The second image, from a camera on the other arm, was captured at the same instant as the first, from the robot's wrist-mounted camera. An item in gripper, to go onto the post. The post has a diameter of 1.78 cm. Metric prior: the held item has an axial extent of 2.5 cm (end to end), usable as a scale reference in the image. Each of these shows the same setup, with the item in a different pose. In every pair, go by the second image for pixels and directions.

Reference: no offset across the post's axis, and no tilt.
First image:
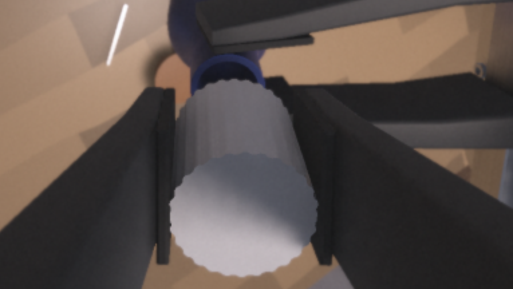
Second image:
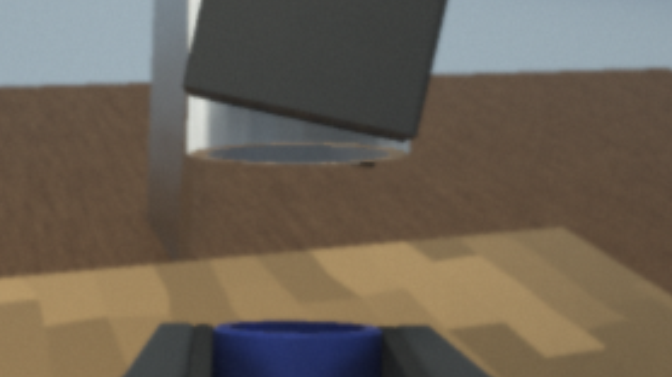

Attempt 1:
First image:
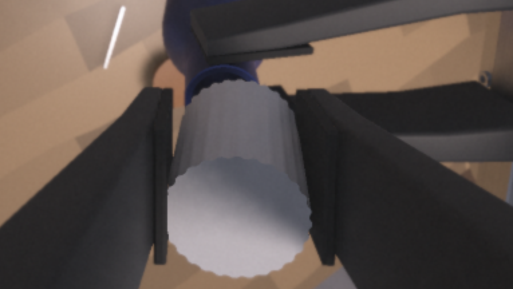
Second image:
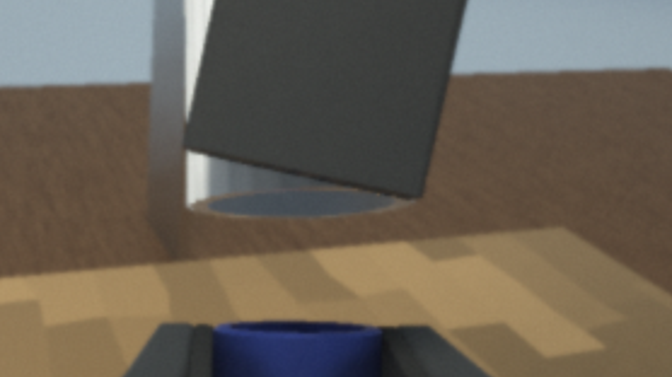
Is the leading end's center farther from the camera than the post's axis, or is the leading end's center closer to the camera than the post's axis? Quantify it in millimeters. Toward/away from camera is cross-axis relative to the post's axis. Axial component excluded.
closer, 2.4 mm
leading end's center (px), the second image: (300,204)
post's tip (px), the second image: (297,326)
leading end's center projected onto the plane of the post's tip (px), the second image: (300,328)

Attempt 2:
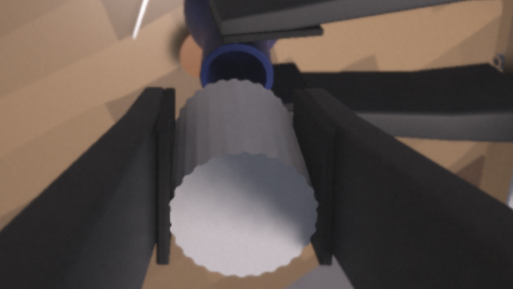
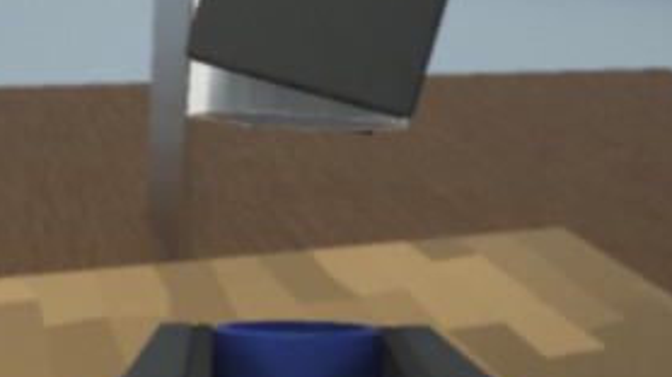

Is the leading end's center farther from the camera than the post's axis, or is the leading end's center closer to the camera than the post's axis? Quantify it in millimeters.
farther, 0.8 mm
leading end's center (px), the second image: (296,121)
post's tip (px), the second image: (297,326)
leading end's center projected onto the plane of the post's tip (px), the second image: (295,326)

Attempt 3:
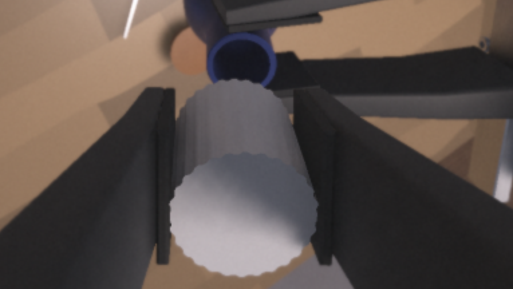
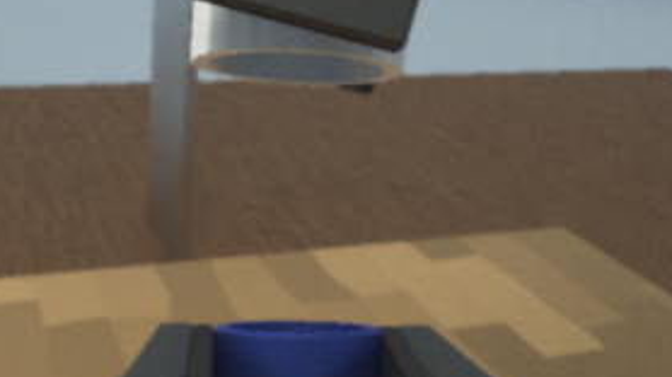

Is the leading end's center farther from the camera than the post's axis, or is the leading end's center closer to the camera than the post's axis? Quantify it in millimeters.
farther, 3.3 mm
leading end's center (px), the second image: (296,68)
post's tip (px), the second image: (297,326)
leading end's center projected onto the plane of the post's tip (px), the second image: (295,324)

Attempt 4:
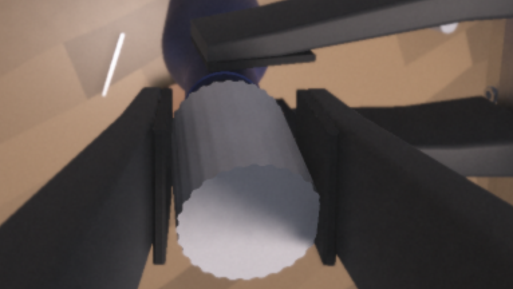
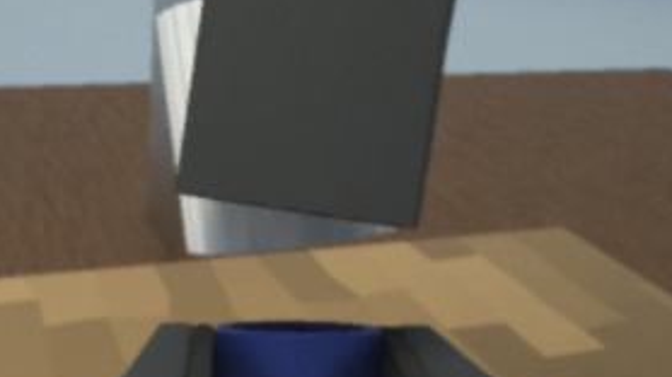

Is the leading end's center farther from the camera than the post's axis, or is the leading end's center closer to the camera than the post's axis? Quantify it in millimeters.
0.0 mm
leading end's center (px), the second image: (297,236)
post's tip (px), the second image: (297,326)
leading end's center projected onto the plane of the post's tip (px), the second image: (297,326)

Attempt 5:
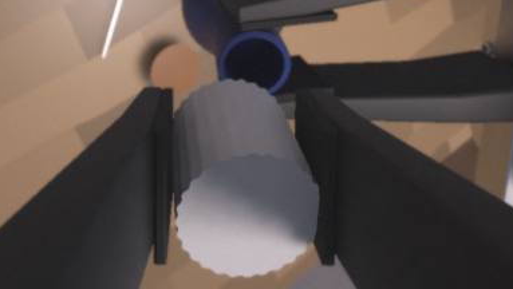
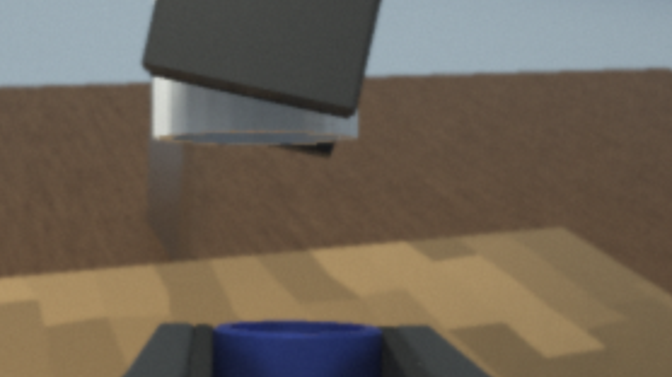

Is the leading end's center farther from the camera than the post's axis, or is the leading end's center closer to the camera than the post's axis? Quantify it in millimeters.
farther, 8.1 mm
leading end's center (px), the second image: (255,138)
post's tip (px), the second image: (297,326)
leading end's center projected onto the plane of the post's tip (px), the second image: (254,320)
